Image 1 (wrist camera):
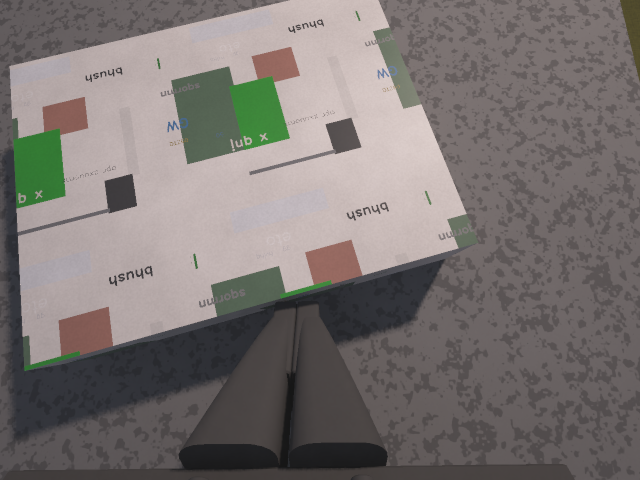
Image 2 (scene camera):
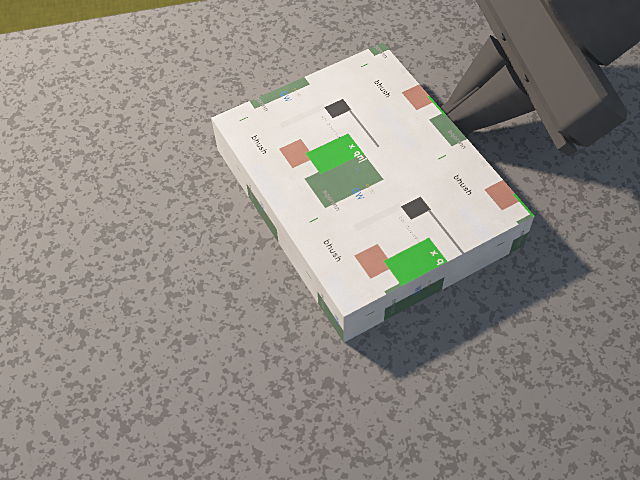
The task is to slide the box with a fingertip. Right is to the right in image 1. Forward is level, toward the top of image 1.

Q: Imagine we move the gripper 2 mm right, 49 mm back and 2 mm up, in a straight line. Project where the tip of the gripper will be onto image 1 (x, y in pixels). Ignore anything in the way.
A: (302, 472)

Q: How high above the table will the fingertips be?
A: 17 mm

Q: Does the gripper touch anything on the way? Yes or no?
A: No

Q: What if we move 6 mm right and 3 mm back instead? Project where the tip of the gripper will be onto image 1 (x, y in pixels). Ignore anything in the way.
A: (313, 330)

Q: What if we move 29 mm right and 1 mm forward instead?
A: (376, 318)
